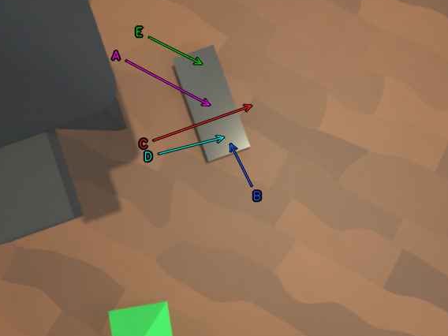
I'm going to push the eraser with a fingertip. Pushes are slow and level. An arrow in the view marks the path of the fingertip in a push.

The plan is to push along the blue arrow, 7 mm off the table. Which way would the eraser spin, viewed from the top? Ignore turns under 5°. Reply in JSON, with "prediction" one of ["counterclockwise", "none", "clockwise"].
{"prediction": "none"}
